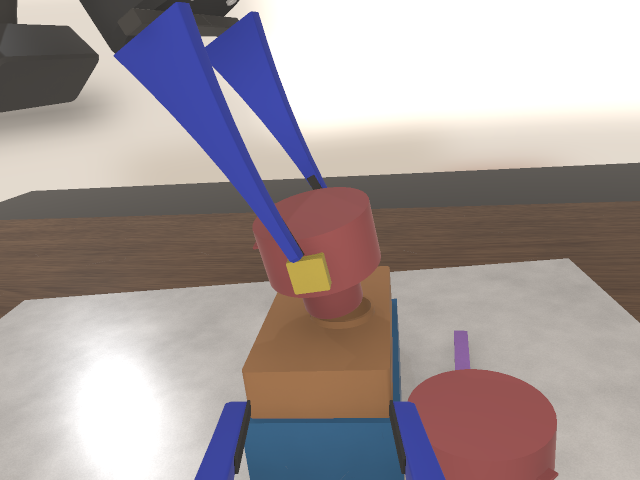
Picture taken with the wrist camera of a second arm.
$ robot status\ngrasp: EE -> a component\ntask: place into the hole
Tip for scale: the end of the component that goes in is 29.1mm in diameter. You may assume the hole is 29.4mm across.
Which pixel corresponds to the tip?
[334, 302]
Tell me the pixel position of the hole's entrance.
[341, 306]
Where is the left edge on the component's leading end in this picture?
[307, 308]
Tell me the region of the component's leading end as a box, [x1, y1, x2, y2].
[307, 286, 362, 319]
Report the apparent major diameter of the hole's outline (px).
59 px
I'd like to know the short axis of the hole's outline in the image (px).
26 px
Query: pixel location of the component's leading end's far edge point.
[332, 287]
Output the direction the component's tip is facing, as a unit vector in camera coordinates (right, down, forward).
[0.23, 0.87, 0.43]
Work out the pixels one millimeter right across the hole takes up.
2.0
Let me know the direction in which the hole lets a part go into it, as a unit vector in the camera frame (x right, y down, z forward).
[0.10, 0.94, 0.32]
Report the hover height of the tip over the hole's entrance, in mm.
4.7 mm
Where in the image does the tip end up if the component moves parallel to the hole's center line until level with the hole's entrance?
[335, 310]
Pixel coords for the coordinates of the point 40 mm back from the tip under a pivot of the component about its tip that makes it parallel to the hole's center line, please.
[326, 224]
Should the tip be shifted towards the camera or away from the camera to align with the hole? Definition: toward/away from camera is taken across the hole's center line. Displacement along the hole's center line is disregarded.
away
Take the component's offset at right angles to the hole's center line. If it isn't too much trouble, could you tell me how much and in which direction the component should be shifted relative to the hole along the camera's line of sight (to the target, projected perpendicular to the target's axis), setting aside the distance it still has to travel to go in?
3.8 mm away from the camera
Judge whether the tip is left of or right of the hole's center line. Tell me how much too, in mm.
left, 3.3 mm
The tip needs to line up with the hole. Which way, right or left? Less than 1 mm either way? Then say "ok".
right
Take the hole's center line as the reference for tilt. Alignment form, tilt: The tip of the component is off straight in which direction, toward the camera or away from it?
The tip is off straight by 7° away from the camera.
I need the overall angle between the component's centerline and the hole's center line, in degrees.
10 degrees
